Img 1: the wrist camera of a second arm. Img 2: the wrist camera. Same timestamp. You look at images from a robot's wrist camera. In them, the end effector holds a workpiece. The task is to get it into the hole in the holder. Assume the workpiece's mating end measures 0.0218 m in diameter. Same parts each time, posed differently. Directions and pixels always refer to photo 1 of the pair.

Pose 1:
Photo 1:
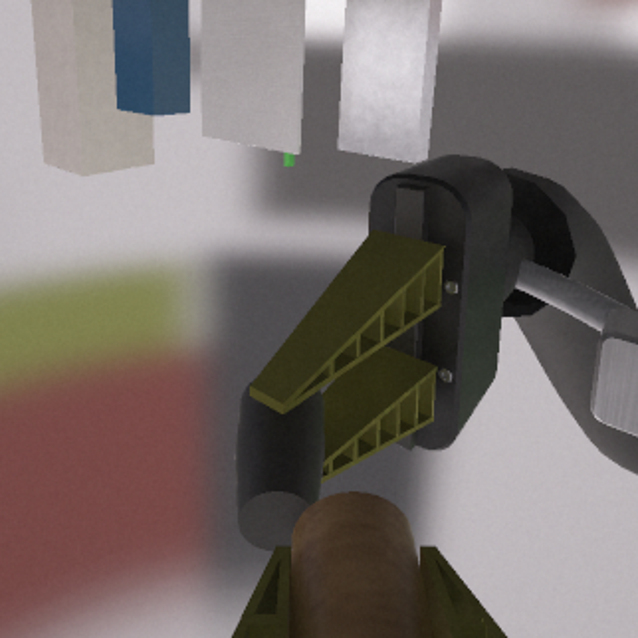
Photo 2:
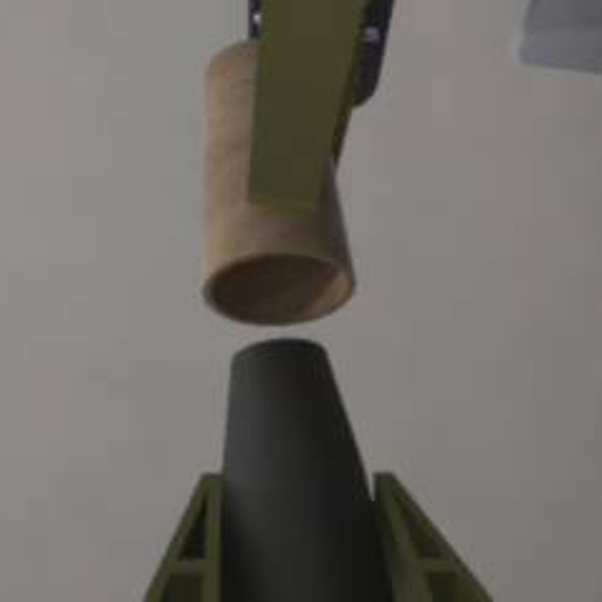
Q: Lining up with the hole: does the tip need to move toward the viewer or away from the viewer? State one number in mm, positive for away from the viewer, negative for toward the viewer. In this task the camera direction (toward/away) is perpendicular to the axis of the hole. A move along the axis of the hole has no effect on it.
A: 0.5
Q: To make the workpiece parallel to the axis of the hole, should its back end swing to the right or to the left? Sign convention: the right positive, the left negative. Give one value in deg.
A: 1
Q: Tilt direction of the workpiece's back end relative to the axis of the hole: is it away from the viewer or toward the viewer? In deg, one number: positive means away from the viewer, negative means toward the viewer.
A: -2
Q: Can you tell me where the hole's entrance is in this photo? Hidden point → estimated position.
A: [352, 540]
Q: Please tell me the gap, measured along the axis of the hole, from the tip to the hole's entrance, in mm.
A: 3.9 mm

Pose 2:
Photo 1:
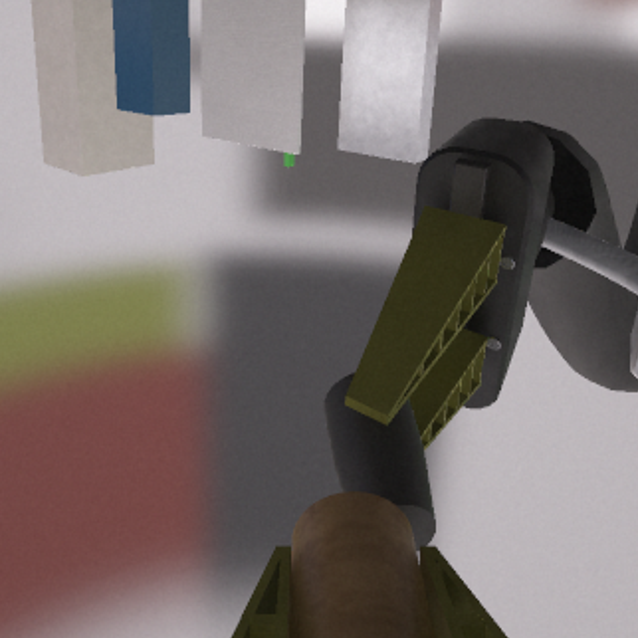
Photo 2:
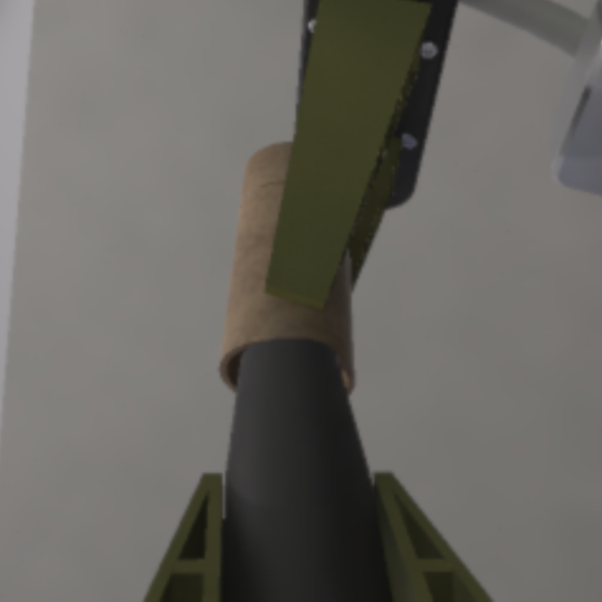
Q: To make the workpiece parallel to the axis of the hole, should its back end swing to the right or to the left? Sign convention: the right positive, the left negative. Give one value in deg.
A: 4
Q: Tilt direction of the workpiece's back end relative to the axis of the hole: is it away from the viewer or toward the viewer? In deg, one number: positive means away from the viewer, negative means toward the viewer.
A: -7
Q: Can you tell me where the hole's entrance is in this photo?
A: [352, 540]
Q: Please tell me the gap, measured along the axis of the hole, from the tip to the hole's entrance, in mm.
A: 1.6 mm

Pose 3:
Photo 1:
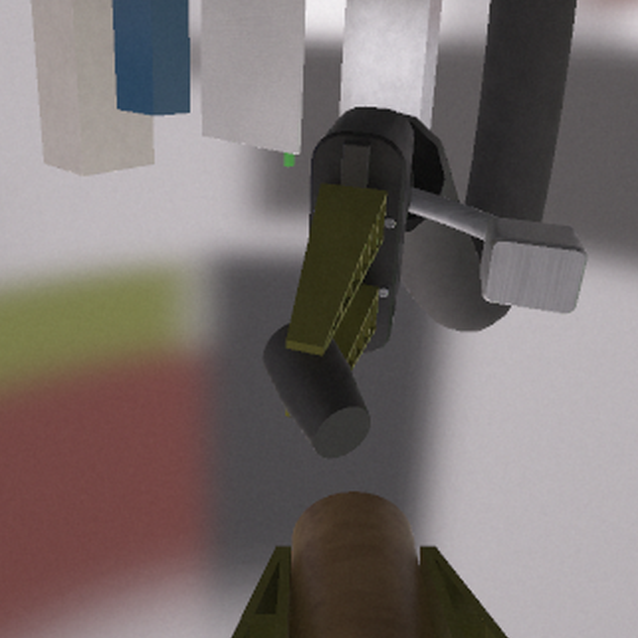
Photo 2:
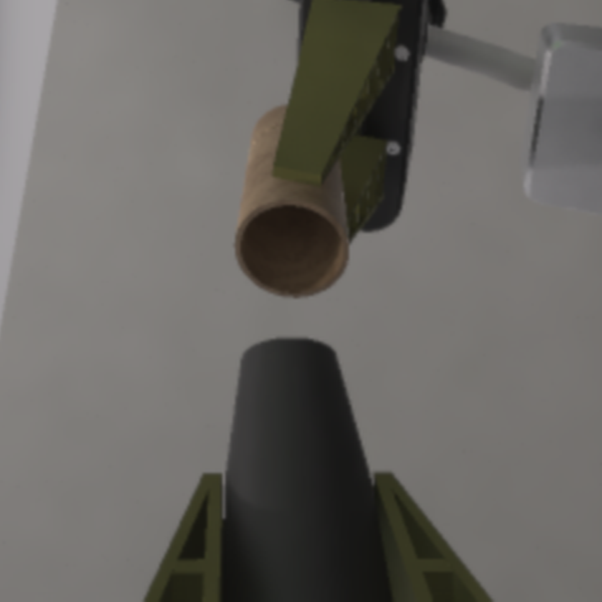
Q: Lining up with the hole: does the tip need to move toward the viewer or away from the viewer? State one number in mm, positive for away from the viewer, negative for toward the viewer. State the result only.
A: 0.1
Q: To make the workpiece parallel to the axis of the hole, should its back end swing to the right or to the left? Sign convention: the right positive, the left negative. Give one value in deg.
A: 21
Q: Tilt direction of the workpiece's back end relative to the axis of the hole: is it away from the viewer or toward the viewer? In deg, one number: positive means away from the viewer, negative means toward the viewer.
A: -9
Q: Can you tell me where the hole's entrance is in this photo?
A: [352, 540]
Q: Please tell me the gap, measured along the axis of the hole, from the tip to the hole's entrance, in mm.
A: 28.8 mm

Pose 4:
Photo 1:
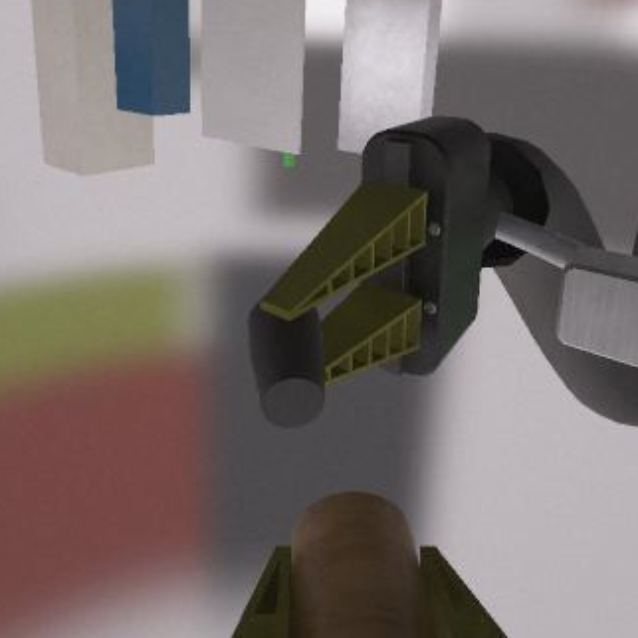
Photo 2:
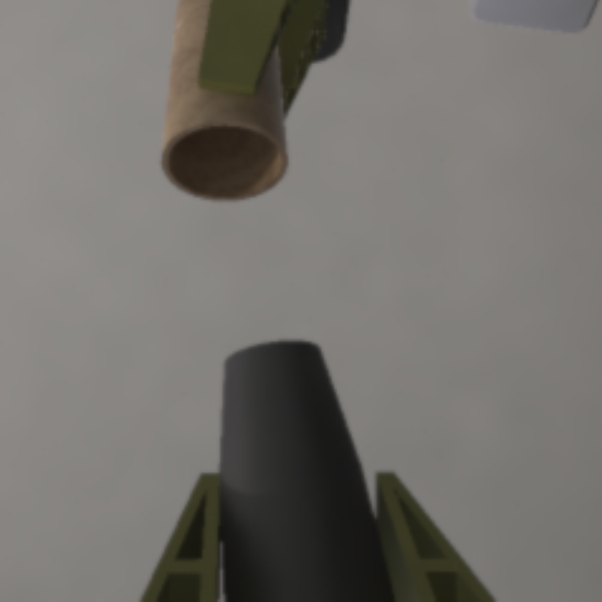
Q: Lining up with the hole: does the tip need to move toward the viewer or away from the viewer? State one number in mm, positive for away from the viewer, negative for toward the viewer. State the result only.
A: 8.3
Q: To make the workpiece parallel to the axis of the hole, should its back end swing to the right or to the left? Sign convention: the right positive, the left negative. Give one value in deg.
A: 6
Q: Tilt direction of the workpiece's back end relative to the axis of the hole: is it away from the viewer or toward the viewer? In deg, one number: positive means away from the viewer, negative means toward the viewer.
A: -7
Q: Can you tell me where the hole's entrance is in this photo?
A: [352, 540]
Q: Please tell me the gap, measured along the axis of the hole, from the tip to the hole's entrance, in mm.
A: 30.0 mm
